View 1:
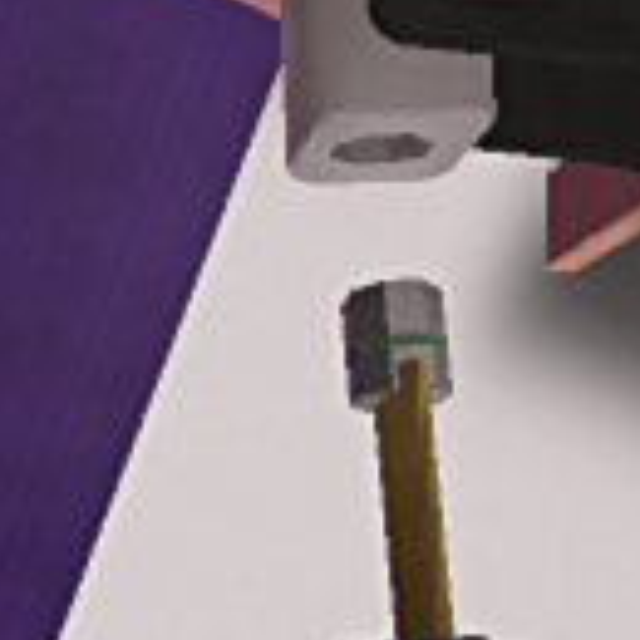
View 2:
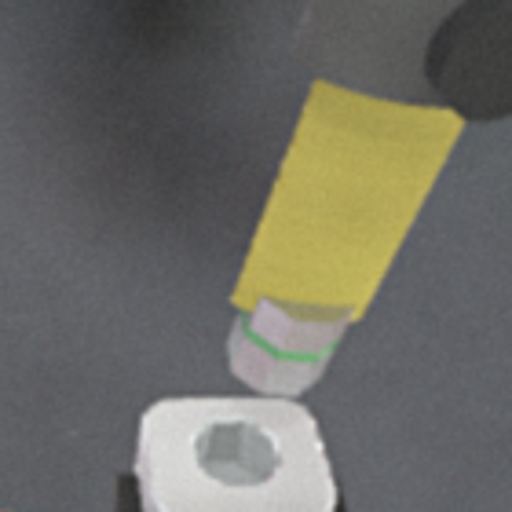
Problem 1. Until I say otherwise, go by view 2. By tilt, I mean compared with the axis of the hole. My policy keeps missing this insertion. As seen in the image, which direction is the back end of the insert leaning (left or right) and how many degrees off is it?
Right, 7 degrees
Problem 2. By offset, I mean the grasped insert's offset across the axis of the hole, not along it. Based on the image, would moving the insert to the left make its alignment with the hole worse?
No
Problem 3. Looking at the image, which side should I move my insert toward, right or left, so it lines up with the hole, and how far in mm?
Left, 1.5 mm
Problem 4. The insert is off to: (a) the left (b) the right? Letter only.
b
